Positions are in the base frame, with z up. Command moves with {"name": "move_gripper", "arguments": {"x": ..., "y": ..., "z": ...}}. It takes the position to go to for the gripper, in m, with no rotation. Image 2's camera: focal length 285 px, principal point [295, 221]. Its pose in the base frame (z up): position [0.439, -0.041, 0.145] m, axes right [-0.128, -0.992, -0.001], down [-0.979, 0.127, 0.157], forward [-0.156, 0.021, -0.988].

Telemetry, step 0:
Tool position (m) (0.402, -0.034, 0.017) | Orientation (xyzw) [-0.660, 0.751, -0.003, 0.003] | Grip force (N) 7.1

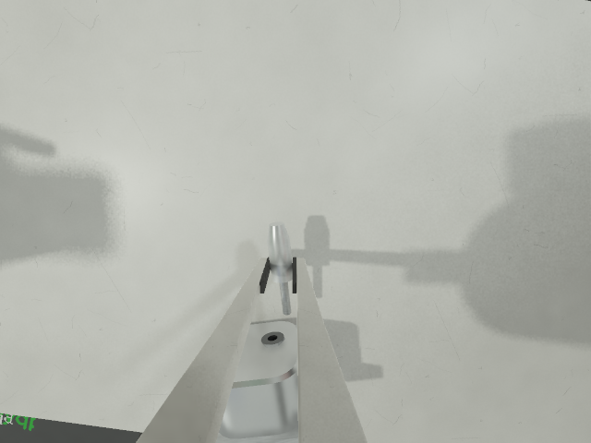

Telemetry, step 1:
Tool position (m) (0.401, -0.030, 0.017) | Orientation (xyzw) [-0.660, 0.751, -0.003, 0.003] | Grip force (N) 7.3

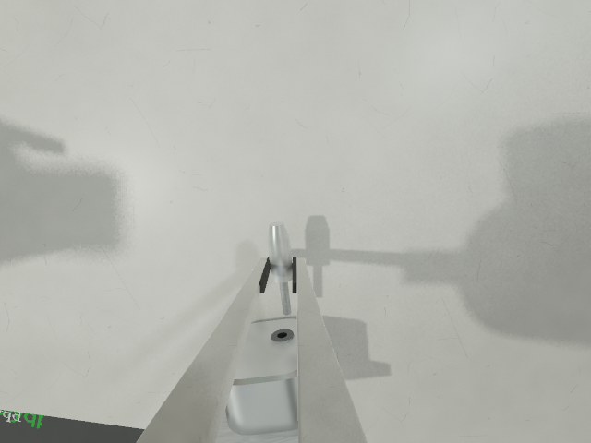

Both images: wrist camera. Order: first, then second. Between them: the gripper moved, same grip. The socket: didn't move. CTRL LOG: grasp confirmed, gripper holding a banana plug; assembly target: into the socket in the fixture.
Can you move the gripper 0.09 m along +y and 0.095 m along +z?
{"name": "move_gripper", "arguments": {"x": 0.401, "y": 0.060, "z": 0.112}}
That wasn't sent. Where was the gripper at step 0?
(0.402, -0.034, 0.017)
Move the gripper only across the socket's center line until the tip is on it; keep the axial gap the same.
{"name": "move_gripper", "arguments": {"x": 0.401, "y": -0.026, "z": 0.017}}
